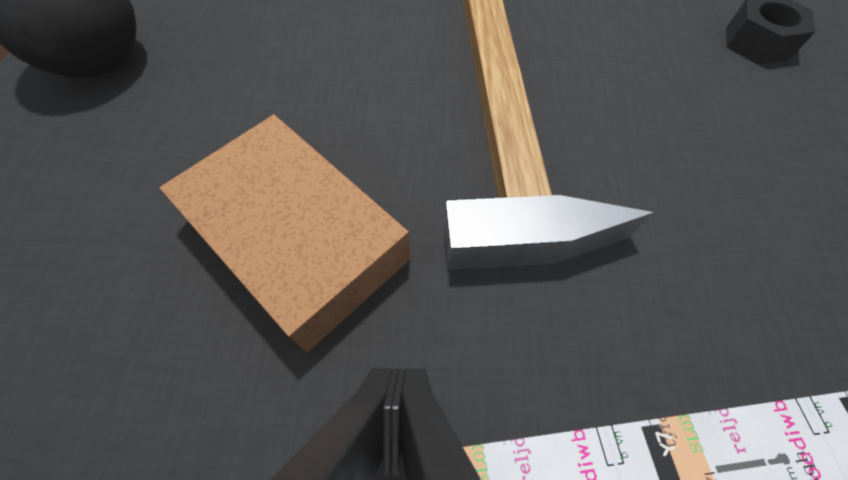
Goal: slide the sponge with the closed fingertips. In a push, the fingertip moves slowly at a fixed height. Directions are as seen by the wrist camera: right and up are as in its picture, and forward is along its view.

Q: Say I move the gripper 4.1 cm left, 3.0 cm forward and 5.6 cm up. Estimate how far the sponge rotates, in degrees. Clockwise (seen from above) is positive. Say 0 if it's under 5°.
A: 0
